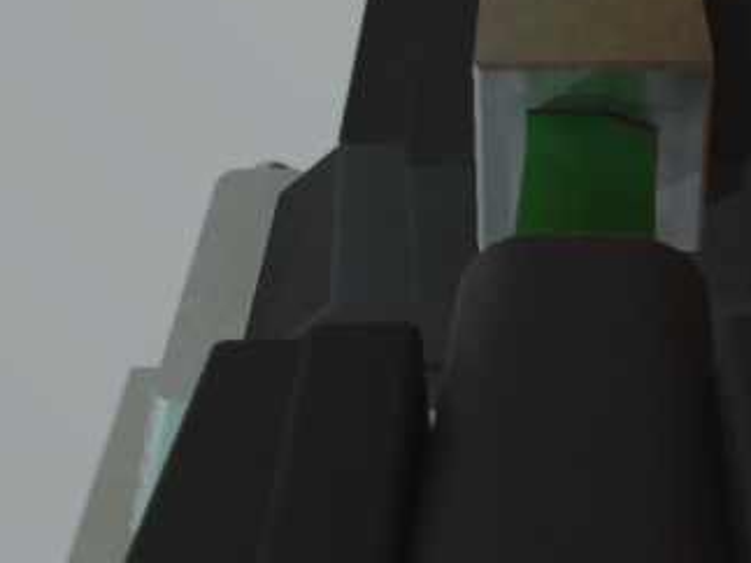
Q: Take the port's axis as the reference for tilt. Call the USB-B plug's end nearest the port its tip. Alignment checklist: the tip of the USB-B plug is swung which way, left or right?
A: right
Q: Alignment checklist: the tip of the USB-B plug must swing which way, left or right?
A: left
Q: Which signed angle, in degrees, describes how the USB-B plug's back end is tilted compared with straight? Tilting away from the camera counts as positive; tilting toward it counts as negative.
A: -6°
